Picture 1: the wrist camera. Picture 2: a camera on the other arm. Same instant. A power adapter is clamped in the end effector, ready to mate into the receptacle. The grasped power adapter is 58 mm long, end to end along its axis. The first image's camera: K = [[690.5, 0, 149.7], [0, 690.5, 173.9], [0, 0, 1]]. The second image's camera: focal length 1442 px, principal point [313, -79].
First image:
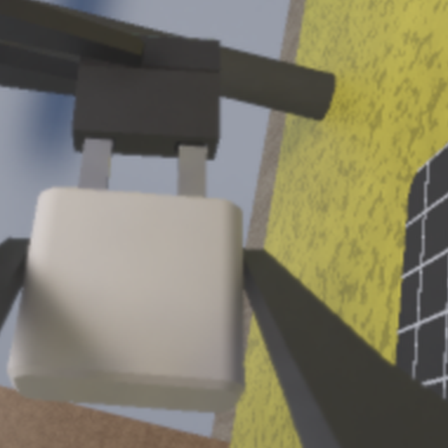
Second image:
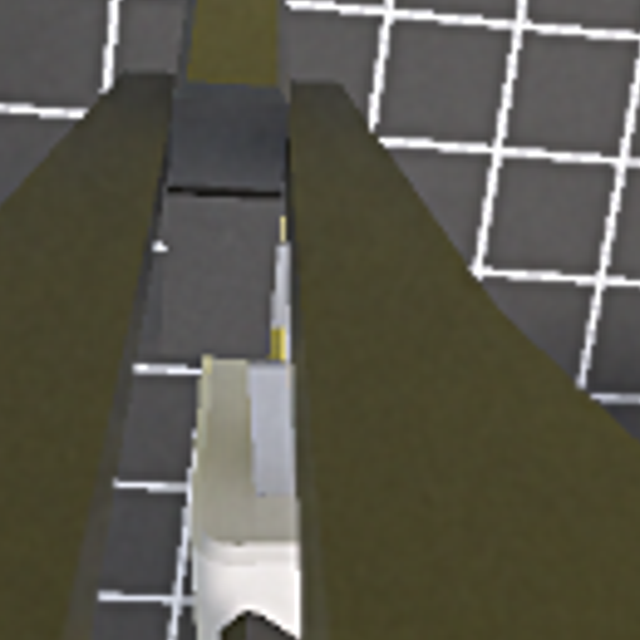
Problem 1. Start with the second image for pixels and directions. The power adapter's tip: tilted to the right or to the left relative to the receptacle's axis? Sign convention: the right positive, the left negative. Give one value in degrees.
-6.2
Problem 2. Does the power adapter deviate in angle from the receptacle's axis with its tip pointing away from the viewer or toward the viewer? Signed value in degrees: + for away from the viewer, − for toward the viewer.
+1.1
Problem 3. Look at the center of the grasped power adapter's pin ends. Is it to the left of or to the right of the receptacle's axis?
Right
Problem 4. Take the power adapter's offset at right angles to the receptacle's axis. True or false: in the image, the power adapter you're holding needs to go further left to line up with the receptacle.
True
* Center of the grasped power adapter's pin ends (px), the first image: [145, 146]
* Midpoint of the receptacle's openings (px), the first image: [145, 145]
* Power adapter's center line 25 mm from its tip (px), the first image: [138, 240]
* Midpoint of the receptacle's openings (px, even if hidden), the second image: [221, 255]
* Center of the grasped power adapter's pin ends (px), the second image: [268, 282]
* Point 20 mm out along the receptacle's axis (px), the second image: [212, 399]
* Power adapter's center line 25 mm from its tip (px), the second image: [276, 460]
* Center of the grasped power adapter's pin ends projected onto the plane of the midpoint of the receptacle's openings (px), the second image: [270, 256]
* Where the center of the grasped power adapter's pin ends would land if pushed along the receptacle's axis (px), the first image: [146, 133]
